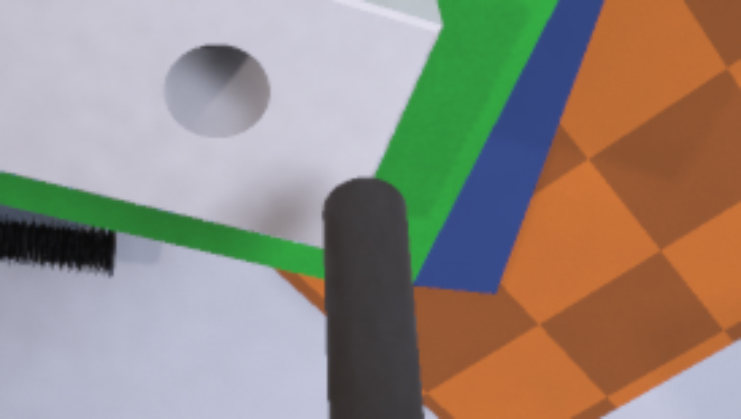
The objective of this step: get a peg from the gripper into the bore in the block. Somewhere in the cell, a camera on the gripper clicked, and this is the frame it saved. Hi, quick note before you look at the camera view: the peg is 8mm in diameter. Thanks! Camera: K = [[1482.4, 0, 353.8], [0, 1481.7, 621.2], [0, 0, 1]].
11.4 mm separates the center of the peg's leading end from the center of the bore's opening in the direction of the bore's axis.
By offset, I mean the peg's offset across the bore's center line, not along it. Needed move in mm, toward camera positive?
6.4 mm
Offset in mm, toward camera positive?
-6.4 mm
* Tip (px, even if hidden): (364, 206)
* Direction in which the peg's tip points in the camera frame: [-0.03, -0.80, 0.60]
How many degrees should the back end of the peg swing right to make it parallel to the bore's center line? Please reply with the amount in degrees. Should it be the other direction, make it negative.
4
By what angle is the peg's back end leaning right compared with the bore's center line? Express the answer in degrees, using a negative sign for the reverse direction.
-4
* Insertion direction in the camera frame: [-0.10, -0.80, 0.59]
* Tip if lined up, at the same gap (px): (222, 165)
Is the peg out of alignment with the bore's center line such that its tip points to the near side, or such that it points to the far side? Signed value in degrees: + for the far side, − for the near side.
1
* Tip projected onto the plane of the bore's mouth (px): (352, 134)
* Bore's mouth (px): (217, 92)
